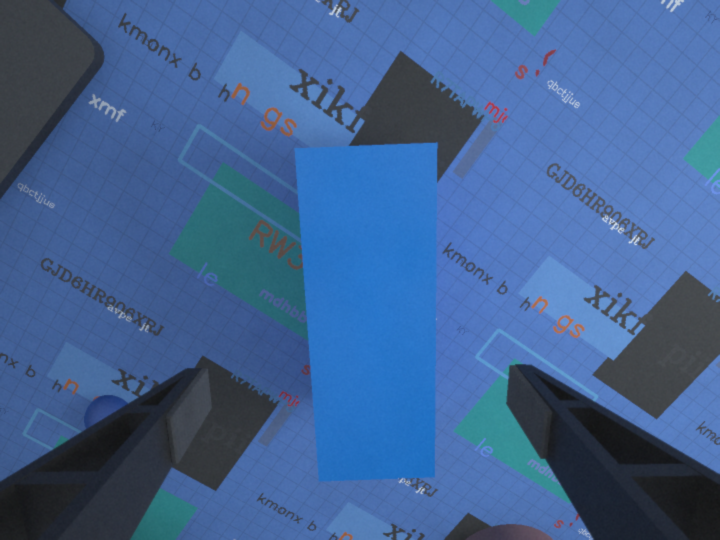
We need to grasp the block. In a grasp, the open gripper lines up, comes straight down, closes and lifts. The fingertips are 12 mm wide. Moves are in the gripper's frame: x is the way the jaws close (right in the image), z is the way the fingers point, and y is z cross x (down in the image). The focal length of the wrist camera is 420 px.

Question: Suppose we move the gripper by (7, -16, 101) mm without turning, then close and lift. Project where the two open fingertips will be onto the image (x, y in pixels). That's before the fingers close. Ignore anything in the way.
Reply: (290, 252) and (452, 250)

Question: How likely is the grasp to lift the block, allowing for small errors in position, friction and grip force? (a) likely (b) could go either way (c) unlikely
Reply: a
